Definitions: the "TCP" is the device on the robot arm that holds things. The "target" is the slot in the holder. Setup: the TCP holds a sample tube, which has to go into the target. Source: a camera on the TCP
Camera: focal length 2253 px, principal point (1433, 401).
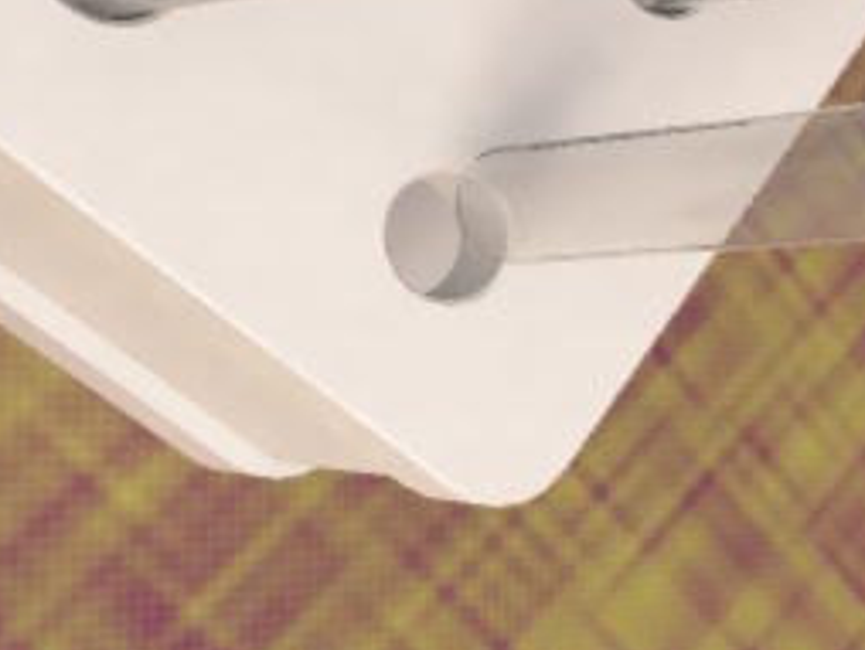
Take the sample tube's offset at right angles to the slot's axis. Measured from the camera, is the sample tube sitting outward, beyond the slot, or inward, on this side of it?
Outward
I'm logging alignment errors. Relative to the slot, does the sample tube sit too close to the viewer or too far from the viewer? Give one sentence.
It sits too far from the viewer.
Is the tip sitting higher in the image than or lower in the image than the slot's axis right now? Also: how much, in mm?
Higher, 1.9 mm
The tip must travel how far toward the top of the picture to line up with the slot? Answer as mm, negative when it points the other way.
-1.9
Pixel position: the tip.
(504, 206)
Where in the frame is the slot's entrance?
(451, 236)
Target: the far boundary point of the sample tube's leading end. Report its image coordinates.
(550, 206)
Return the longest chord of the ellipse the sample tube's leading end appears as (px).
108 px
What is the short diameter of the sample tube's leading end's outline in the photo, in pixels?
94 px
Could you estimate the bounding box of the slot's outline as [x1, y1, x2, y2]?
[389, 172, 511, 299]
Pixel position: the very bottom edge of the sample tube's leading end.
(508, 260)
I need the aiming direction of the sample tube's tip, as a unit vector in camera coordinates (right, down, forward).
[-0.84, 0.01, 0.55]
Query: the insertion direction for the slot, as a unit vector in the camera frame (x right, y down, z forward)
[-0.79, -0.04, 0.61]
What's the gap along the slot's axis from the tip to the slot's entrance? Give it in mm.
3.5 mm
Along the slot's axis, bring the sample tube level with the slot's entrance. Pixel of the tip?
(476, 207)
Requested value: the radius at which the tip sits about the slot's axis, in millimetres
2.7 mm
